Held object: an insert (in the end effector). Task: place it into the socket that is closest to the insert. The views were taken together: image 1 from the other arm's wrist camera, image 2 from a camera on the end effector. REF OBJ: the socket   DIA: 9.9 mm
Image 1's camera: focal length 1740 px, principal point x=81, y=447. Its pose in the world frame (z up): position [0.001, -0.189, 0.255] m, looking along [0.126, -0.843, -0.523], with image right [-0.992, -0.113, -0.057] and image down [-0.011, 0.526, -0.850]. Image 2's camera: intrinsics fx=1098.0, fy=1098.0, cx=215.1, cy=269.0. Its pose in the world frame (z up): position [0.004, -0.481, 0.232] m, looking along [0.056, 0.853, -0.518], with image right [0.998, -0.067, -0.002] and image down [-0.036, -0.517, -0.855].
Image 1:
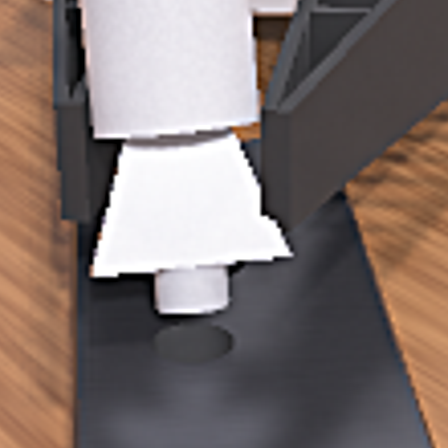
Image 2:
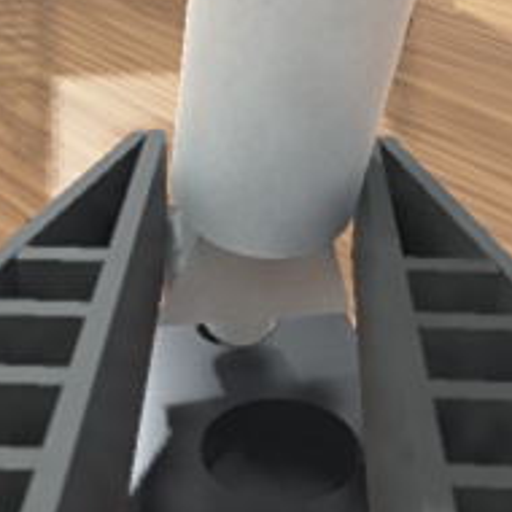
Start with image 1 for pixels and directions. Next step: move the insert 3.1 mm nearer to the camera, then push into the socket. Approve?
Not yet. Tilt the insert's top 4° to the right and 18° nearer to the camera, pivoting on its tip. Then make that move, and guide it straight in.
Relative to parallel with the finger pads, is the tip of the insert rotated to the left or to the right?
Right
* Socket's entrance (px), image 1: x=193, y=342
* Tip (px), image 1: x=193, y=307
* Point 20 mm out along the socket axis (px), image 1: x=189, y=185
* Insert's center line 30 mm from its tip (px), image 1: x=169, y=50
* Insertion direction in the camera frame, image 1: [0.06, 0.85, 0.52]
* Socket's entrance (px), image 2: x=235, y=324
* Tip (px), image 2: x=238, y=317
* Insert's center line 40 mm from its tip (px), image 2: x=291, y=40
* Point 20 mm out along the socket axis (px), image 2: x=236, y=176
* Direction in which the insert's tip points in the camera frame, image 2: [-0.10, 0.66, 0.74]
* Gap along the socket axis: 3.0 mm
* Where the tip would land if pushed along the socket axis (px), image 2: x=238, y=338
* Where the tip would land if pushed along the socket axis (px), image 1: x=193, y=330
